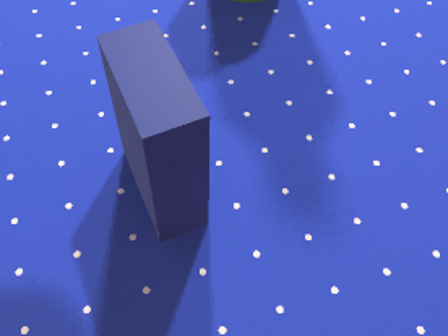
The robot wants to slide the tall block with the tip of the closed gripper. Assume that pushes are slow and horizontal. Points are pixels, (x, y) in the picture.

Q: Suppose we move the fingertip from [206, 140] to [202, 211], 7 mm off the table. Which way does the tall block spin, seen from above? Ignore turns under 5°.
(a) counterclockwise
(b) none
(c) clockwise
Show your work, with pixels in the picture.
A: In the picture, it goes mostly down.
The center of mass is at [157, 137]. Projected to the push's height, it's at [163, 178].
The push's line passes right of the center of mass.
Pushing down, right of the center of mass, turns it clockwise.
Answer: c
